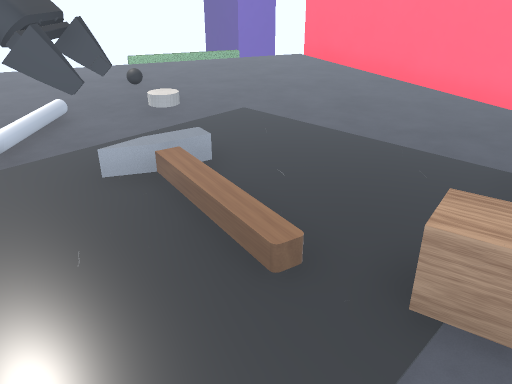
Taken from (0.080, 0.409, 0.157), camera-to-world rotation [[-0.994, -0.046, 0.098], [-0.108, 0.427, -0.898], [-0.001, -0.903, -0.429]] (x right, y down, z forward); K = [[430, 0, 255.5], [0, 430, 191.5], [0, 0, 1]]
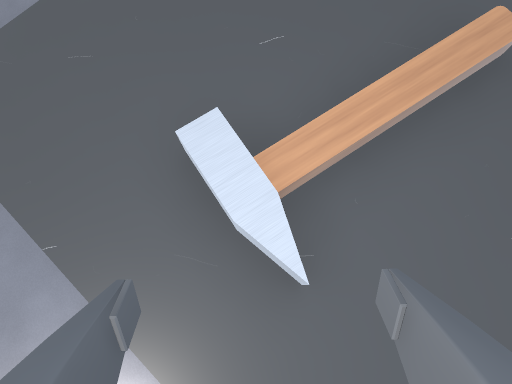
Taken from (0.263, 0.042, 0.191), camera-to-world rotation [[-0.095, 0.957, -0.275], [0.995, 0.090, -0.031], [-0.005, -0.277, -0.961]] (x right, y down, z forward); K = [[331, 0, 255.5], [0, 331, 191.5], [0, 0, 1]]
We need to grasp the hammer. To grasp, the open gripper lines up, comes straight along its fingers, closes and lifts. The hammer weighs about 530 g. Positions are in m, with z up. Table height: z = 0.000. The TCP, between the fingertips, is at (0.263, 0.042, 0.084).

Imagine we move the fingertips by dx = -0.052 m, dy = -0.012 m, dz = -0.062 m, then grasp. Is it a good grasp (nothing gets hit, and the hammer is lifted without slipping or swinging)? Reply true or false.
false
